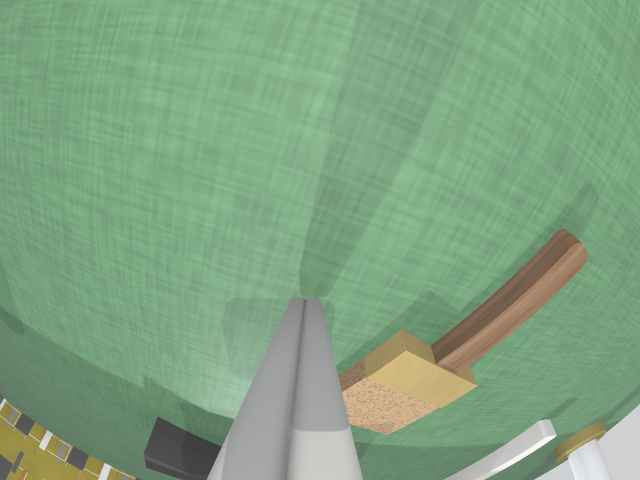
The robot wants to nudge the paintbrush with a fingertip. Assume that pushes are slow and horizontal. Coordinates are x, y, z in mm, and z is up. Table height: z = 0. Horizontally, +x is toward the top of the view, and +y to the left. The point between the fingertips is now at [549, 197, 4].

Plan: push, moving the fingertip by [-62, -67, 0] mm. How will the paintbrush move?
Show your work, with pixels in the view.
The push goes from [306, 307] to [428, 386].
In the view, it goes mostly right.
The center of mass is at [429, 370].
The push's line passes below the center of mass.
Pushing right, below the center of mass, turns it counterclockwise.
Answer: It slides, and turns counterclockwise by about 30° (seen from above).
